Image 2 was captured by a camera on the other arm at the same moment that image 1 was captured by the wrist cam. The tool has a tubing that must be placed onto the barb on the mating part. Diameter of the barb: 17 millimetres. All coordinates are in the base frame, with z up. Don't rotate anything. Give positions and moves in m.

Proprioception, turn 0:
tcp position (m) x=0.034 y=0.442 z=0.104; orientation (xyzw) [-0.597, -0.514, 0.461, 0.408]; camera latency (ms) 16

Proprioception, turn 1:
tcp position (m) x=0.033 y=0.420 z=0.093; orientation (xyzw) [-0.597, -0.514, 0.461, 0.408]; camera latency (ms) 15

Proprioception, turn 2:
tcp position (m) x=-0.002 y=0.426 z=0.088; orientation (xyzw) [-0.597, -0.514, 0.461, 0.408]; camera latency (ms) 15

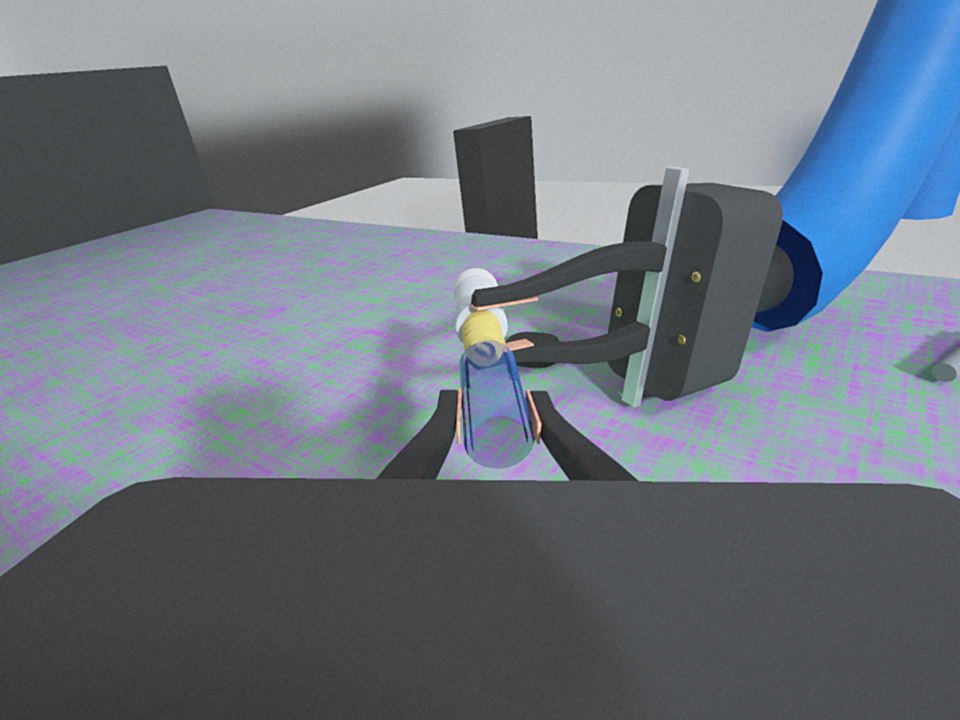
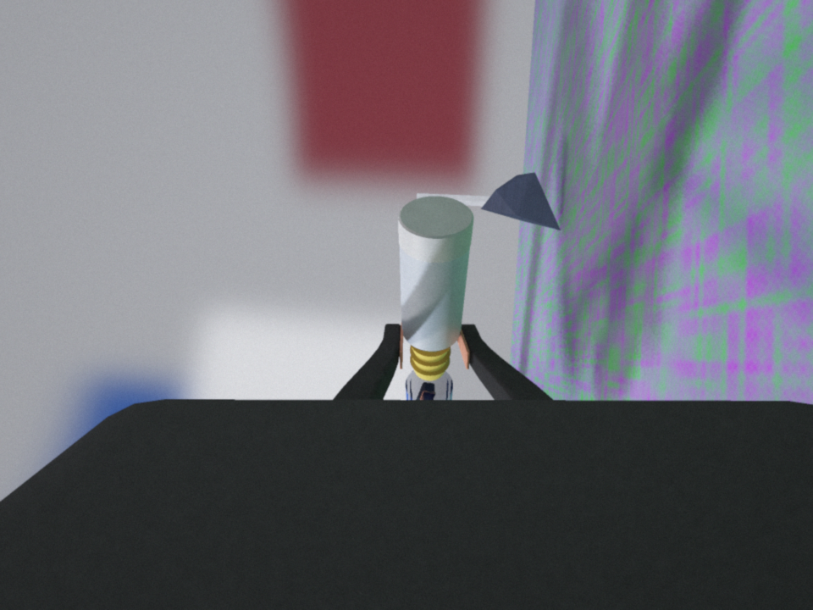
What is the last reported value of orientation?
[-0.597, -0.514, 0.461, 0.408]

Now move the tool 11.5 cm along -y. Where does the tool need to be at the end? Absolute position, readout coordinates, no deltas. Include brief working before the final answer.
Now at x=-0.002 y=0.426 z=0.088
Move by x=0.000 y=-0.115 z=0.000
x: -0.002 + 0.000 = -0.002
y: 0.426 - 0.115 = 0.311
z: 0.088 + 0.000 = 0.088
Answer: x=-0.002 y=0.311 z=0.088

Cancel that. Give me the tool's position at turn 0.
x=0.034 y=0.442 z=0.104
